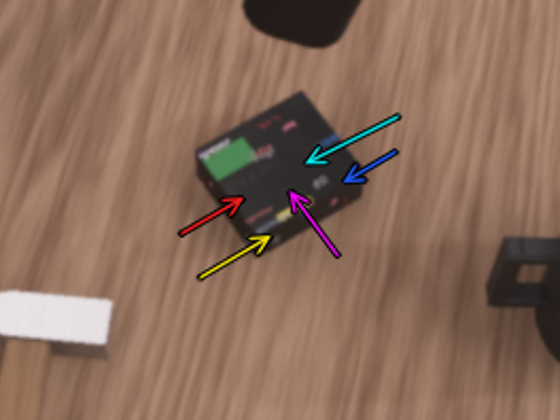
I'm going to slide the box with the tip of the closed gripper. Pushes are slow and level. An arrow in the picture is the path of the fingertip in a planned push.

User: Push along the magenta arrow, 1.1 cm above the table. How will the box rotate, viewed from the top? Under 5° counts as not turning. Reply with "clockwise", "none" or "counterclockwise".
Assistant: none

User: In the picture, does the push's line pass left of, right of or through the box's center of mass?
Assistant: Through it

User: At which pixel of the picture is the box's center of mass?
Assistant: [279, 173]

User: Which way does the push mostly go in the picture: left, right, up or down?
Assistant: up

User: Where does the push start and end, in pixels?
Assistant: From [337, 255] to [291, 193]
